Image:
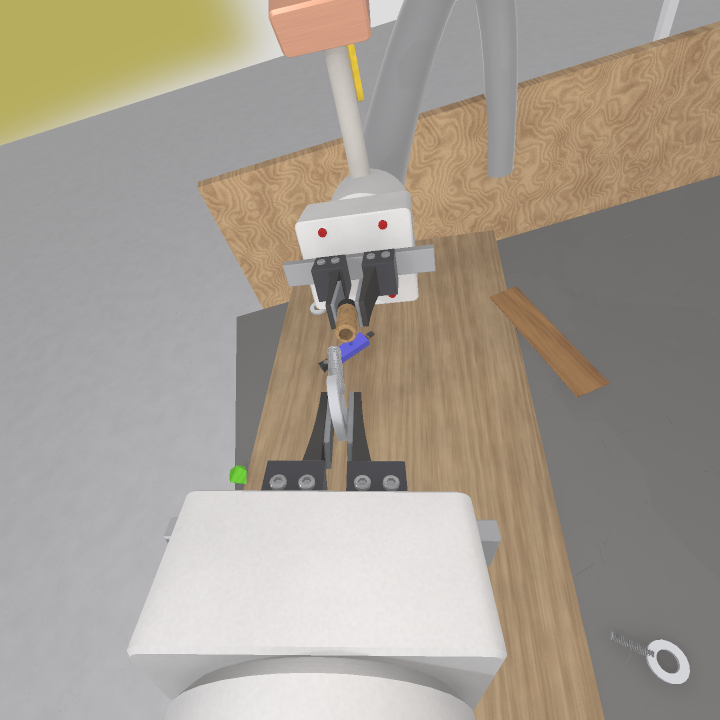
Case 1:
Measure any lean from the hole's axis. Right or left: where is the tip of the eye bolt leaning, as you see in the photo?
left
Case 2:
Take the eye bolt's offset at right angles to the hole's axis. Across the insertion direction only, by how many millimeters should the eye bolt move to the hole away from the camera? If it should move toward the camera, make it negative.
-2.0 mm
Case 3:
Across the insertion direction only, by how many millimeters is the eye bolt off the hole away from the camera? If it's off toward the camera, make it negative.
+2.0 mm
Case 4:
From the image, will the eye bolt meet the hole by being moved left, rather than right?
No
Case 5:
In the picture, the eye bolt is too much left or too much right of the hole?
Too much left
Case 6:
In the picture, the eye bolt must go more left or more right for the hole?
More right
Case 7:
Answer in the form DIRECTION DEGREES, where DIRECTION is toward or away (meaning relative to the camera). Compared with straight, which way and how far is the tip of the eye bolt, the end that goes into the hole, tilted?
toward 2
